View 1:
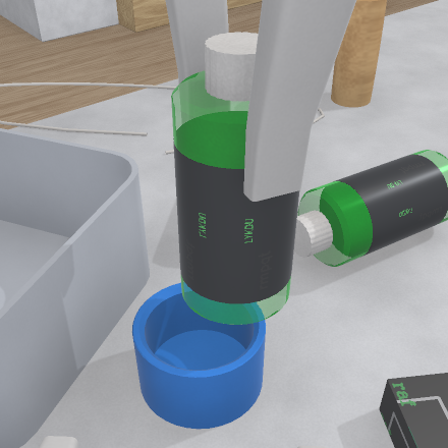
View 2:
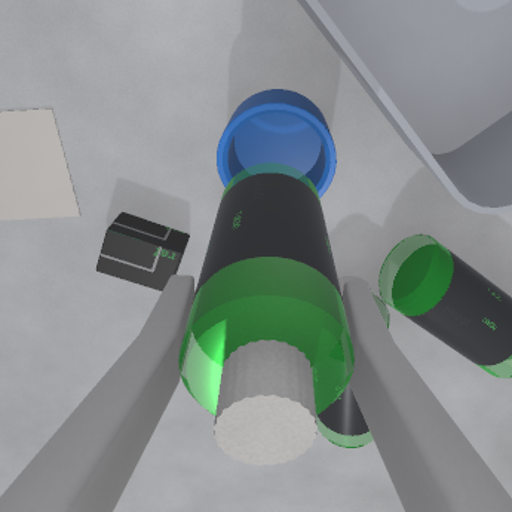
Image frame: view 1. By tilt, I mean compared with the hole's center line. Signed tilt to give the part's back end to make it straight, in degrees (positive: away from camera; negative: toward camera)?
-2°
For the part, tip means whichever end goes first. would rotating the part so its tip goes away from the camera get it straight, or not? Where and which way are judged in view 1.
yes
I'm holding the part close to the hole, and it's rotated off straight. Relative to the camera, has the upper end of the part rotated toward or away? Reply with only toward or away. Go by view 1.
away
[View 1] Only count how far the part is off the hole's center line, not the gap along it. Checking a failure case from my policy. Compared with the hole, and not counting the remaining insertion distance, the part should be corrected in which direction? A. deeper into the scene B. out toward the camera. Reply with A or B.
B
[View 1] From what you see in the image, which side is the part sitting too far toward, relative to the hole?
The right
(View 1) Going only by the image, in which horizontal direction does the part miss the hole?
Rightward
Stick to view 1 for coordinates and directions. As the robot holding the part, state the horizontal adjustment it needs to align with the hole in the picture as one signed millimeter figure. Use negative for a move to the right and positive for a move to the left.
+13 mm
